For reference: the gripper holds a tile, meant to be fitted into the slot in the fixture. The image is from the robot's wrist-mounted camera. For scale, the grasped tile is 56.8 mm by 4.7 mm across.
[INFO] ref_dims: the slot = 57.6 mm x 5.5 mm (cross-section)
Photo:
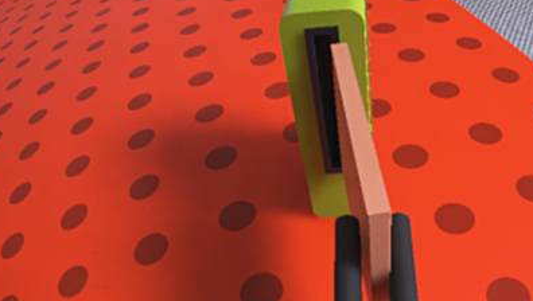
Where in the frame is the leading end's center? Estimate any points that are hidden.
[344, 115]

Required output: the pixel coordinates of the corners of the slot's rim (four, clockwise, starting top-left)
[312, 36], [330, 34], [345, 168], [330, 169]

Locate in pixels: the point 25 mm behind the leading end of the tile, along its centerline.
[355, 167]

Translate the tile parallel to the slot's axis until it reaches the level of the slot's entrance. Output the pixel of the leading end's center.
[344, 108]

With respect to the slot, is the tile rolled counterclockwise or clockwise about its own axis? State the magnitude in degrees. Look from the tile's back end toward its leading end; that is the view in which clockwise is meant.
1.0° clockwise

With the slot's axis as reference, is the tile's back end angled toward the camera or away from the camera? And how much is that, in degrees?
1.0° away

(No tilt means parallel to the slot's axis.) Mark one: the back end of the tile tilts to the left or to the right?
right

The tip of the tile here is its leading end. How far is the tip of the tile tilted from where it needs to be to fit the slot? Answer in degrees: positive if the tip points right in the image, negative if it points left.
-8.5°

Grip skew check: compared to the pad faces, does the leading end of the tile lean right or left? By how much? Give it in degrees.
8.3° left
